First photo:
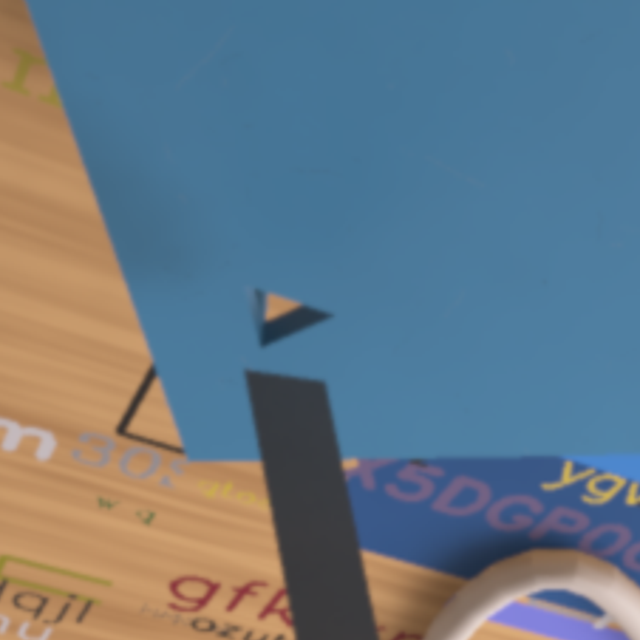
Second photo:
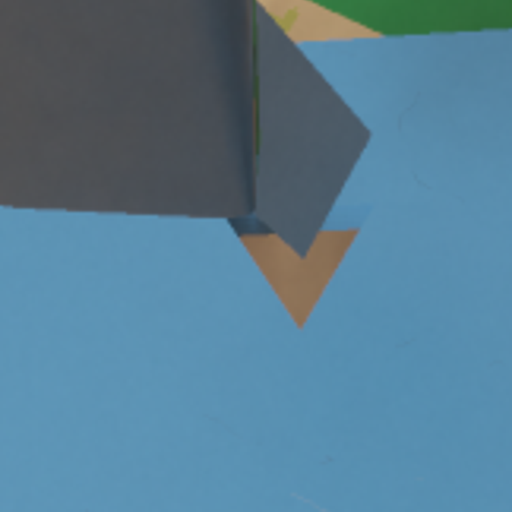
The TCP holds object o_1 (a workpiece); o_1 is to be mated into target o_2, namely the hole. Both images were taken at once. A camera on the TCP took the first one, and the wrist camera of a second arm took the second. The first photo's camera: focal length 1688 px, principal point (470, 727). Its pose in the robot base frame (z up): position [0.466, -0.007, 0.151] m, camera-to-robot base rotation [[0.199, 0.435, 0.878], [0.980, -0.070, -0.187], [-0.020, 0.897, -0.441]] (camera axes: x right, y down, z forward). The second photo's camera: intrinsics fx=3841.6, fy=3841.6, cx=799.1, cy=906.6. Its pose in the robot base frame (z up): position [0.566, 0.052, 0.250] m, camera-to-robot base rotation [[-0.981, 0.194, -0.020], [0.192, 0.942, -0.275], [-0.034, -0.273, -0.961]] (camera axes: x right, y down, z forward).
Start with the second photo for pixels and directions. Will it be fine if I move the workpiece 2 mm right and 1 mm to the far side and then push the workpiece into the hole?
Not yet. That move goes the wrong way. Swing the workpiece's rear end 8 deg right and 11 deg to the far side, pivoting on its tip. Twist it 3 deg counterclockwise, as seen from its rear end. Move the workpiece 2 mm left and 1 mm to the far side. Then slide it straight in.
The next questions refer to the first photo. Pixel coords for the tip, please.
(274, 390)
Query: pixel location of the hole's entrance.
(280, 316)
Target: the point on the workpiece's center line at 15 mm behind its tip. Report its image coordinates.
(303, 537)
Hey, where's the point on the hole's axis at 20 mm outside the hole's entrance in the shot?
(264, 499)
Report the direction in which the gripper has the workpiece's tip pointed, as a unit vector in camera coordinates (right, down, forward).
[-0.21, -0.91, 0.37]
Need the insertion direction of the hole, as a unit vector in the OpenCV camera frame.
[0.02, -0.90, 0.44]
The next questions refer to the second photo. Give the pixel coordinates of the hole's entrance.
(299, 248)
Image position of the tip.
(302, 177)
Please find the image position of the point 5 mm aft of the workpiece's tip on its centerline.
(281, 155)
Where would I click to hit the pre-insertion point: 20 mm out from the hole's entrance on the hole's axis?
(238, 81)
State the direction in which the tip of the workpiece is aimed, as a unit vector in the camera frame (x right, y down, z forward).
[0.10, 0.05, 0.99]
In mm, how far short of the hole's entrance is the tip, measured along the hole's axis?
10 mm
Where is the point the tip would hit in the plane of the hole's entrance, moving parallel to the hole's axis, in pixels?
(329, 254)
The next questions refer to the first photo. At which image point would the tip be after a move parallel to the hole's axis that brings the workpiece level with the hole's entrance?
(282, 304)
